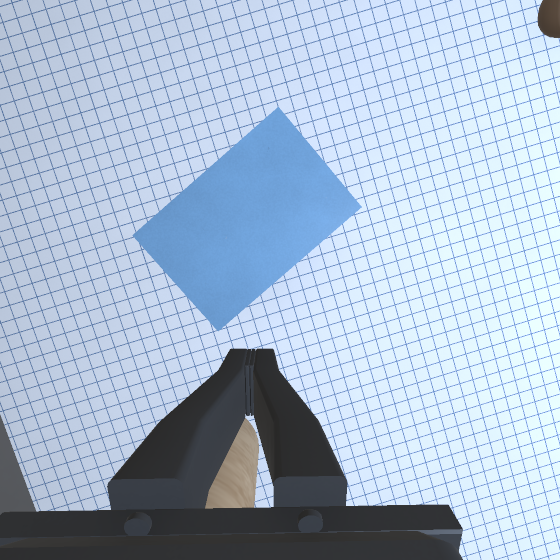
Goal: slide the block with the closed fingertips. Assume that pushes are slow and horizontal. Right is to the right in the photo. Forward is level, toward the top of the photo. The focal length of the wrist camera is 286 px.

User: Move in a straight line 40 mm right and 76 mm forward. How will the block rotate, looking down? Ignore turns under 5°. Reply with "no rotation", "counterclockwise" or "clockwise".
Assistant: counterclockwise

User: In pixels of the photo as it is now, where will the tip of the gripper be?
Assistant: [344, 199]

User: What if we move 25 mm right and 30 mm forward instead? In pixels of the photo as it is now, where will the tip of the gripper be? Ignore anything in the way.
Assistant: [307, 304]

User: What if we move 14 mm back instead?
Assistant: [252, 402]

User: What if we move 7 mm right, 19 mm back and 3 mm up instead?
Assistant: [267, 417]

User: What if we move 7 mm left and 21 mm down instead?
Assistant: [241, 356]

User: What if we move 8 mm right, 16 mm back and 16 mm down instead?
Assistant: [269, 391]

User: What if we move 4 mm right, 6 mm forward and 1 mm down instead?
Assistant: [261, 356]

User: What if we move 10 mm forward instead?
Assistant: [252, 350]

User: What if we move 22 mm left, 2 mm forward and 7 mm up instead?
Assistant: [198, 373]
